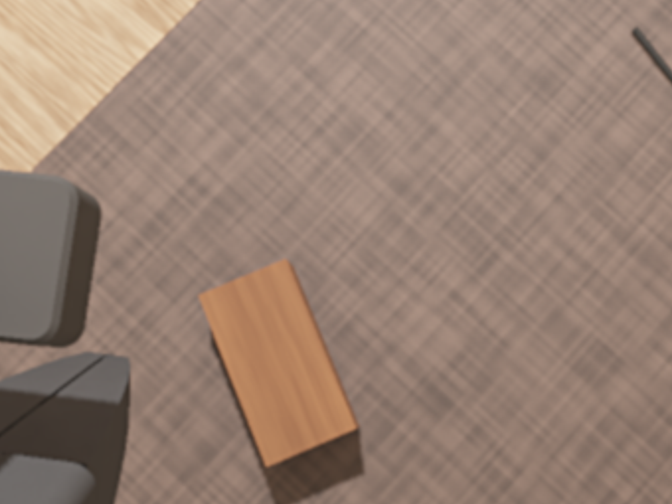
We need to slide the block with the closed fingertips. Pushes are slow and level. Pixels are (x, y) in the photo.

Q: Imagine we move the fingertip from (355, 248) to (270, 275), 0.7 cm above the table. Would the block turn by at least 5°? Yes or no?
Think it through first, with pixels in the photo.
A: In the photo, it goes mostly left.
The center of mass is at (280, 362).
The push's line passes above the center of mass.
Pushing left, above the center of mass, turns it counterclockwise.
Answer: Yes
